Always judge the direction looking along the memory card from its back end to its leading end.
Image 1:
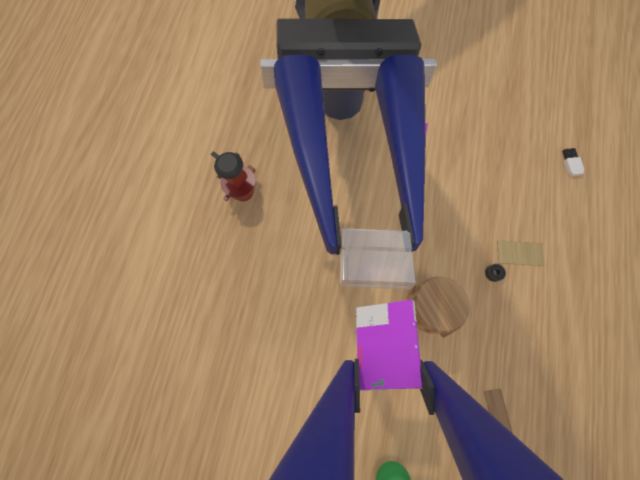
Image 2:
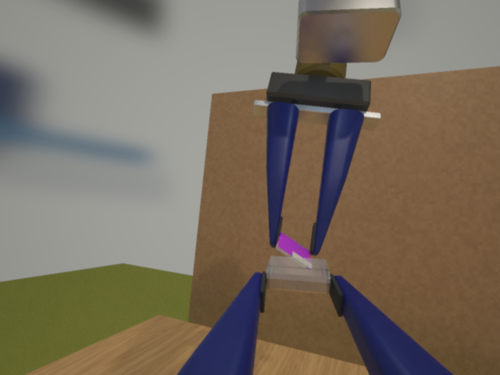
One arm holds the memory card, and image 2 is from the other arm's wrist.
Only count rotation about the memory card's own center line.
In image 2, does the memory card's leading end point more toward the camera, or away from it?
Toward
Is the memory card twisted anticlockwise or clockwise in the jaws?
Anticlockwise
